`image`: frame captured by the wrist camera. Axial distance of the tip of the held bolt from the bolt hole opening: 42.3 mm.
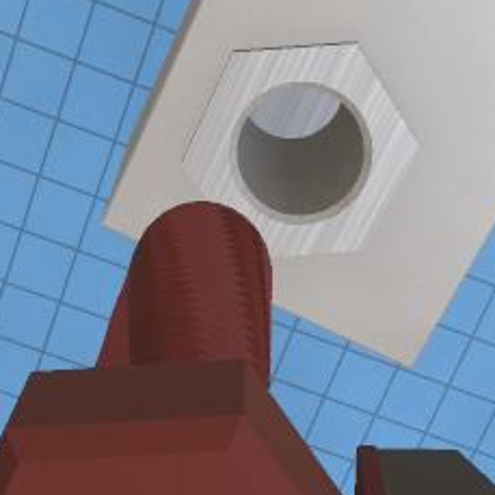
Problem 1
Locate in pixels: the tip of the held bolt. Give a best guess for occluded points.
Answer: [202, 266]
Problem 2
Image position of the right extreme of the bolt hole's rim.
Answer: [364, 154]
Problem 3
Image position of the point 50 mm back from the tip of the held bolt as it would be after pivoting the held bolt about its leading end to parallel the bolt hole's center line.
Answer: [188, 406]
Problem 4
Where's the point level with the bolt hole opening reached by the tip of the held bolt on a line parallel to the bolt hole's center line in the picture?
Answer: [210, 189]
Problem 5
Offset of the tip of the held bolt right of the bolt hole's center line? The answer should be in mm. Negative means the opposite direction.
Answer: -15.2
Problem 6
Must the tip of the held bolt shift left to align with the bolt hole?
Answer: No
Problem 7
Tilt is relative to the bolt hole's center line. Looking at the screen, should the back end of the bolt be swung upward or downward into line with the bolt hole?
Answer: downward
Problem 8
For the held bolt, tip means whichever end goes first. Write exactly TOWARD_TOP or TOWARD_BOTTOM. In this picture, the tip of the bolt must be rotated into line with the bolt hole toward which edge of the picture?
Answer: TOWARD_TOP
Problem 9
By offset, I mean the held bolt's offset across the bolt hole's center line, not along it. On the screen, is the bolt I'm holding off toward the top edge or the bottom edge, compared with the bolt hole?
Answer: bottom
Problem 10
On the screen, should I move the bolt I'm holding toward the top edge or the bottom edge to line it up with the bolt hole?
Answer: top
